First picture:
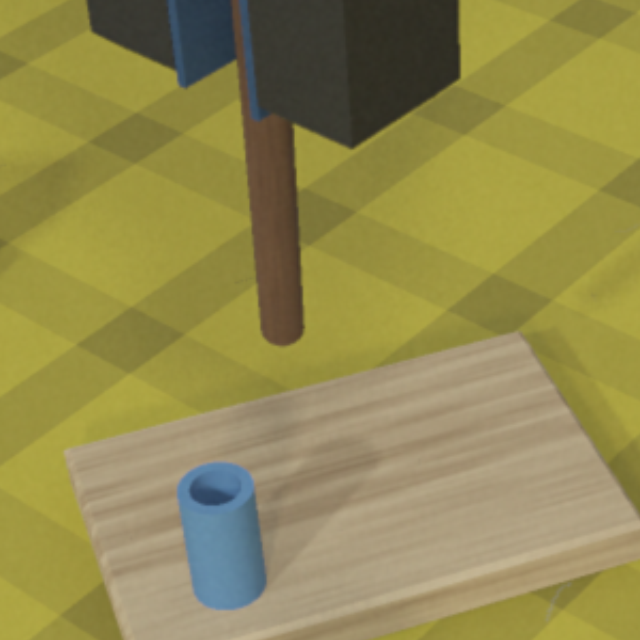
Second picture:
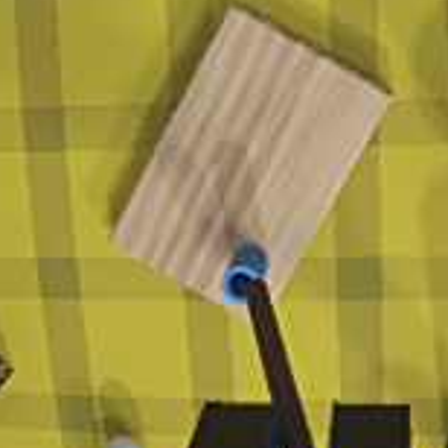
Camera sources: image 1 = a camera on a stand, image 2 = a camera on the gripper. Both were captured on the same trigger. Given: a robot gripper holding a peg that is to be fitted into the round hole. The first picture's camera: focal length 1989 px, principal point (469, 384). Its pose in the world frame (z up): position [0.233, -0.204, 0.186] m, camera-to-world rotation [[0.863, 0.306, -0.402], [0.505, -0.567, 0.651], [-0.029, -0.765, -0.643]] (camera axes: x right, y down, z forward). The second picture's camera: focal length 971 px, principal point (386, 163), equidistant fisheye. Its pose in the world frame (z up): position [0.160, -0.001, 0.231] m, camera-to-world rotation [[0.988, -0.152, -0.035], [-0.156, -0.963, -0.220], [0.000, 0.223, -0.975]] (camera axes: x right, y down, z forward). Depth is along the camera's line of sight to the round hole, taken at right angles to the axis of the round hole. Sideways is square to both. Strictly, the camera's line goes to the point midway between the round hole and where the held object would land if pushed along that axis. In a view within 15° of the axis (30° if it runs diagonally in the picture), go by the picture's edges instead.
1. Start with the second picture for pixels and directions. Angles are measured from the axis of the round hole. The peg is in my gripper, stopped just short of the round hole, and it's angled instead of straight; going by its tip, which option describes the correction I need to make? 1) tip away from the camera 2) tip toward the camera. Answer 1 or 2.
1
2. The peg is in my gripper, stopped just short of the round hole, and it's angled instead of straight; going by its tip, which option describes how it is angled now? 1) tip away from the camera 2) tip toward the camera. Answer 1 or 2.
2
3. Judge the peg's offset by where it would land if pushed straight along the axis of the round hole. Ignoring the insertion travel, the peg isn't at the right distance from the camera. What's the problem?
It's too close to the camera.
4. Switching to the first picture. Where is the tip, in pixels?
(282, 329)
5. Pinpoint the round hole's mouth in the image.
(215, 487)
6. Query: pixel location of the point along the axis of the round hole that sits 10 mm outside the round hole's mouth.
(205, 425)
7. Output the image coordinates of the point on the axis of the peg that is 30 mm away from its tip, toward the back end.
(271, 167)
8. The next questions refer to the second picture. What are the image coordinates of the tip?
(255, 287)
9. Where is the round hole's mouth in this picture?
(240, 285)
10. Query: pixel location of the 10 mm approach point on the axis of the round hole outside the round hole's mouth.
(234, 301)
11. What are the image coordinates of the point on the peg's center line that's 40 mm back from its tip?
(288, 410)
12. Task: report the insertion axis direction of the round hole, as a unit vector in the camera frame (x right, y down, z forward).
[0.00, -0.22, 0.97]
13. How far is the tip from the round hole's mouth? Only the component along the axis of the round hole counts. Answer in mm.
22.6 mm
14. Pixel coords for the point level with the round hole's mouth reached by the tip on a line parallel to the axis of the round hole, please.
(268, 253)
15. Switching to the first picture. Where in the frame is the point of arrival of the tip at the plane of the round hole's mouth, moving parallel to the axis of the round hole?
(299, 475)
